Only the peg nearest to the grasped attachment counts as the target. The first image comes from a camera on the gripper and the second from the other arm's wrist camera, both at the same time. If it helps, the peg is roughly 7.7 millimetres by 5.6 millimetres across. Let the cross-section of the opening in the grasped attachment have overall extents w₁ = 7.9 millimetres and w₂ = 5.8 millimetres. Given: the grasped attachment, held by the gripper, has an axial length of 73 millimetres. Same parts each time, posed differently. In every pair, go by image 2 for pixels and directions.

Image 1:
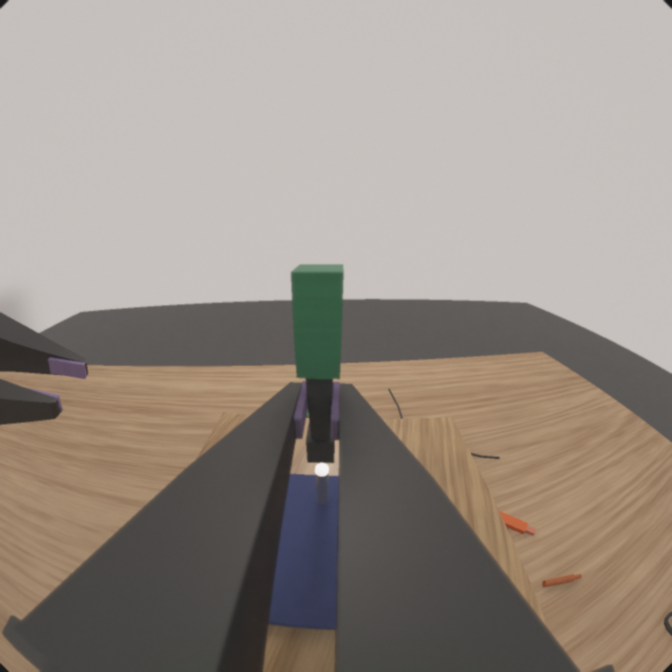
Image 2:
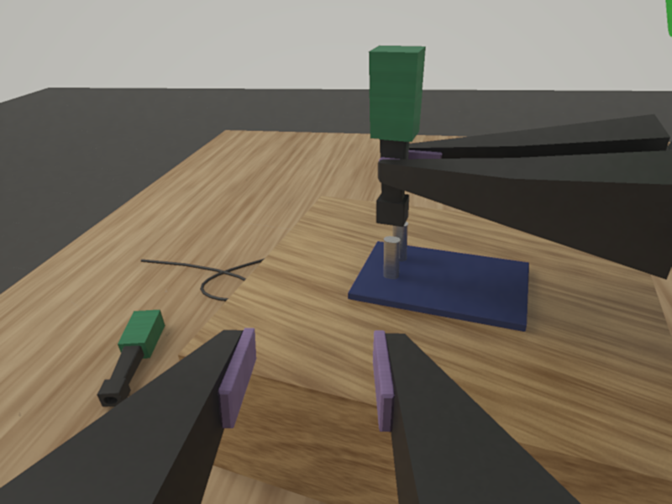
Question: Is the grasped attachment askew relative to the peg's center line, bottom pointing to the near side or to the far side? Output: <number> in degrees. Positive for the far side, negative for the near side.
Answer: 0.3
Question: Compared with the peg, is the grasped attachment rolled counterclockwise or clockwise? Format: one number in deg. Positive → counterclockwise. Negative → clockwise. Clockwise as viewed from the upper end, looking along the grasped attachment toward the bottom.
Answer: 0.0
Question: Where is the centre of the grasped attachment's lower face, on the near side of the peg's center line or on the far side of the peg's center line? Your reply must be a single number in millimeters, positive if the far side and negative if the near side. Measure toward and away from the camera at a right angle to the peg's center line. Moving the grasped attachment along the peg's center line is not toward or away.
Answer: 0

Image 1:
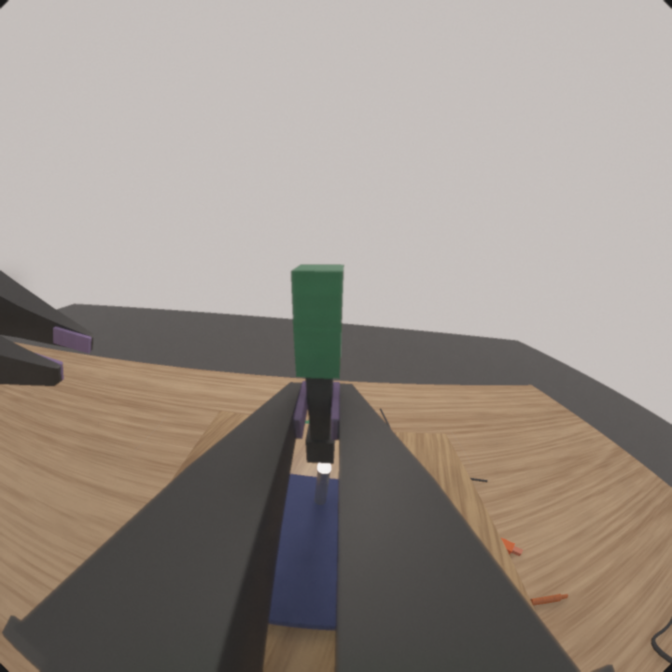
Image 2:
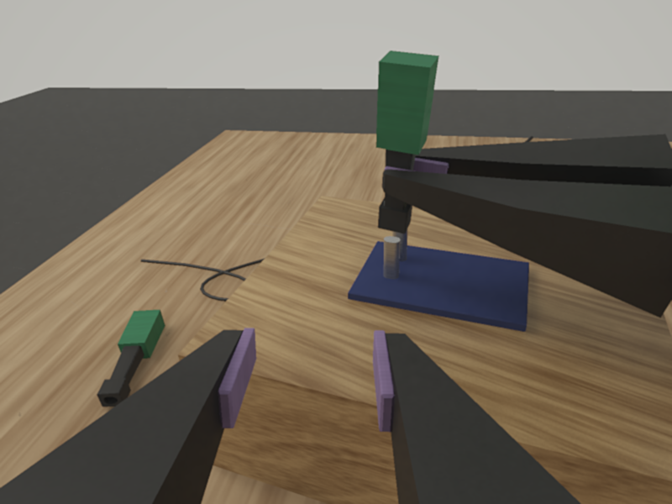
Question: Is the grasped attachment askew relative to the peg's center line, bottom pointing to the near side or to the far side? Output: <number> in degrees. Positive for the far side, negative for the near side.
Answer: 6.7
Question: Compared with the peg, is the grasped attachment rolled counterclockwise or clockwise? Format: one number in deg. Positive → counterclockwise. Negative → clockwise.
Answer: -1.3
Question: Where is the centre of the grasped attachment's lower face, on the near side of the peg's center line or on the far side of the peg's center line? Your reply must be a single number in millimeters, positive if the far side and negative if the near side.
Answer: -2

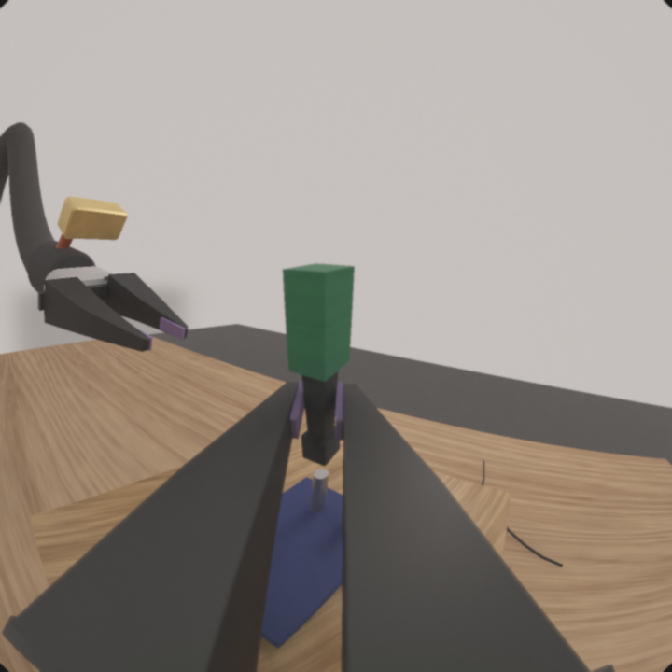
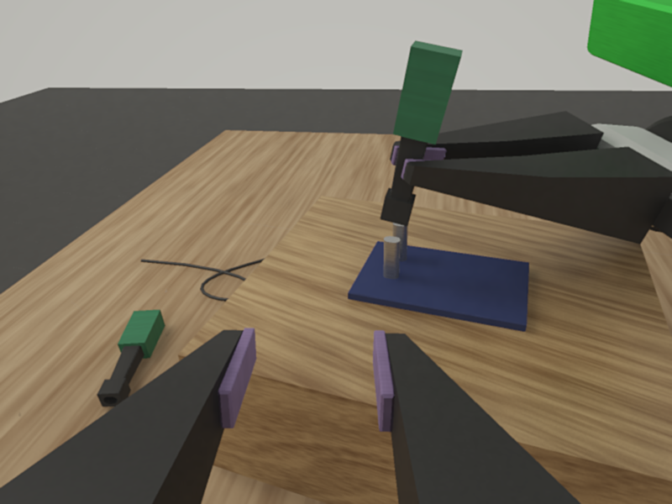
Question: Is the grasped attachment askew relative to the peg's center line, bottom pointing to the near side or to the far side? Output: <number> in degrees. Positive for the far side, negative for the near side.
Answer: 1.6
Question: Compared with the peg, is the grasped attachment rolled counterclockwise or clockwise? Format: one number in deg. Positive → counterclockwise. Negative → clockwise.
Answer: 5.5
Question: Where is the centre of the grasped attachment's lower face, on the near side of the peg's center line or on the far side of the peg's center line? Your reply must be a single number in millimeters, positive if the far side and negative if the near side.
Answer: 0

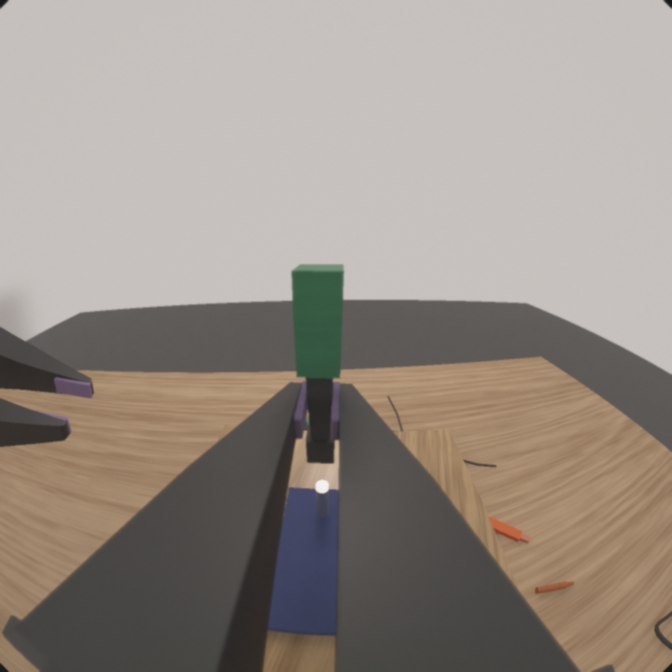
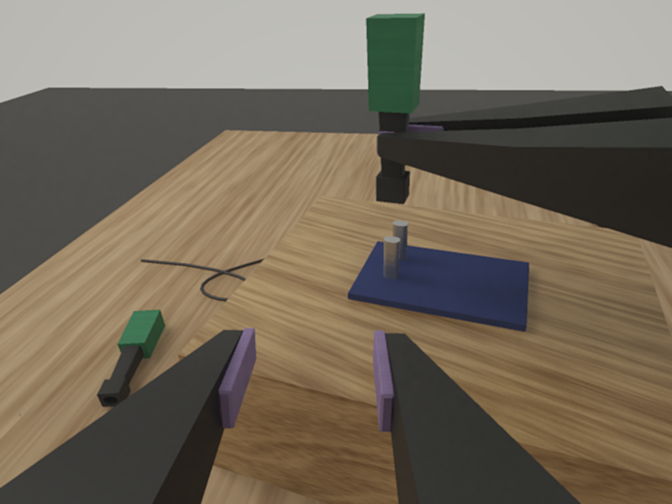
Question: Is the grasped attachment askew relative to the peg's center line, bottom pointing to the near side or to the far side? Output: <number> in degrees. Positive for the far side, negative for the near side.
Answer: 0.0
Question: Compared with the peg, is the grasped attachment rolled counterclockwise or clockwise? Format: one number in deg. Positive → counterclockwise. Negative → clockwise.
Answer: 0.0
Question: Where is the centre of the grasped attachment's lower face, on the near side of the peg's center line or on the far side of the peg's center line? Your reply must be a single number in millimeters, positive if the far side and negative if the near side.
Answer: 0
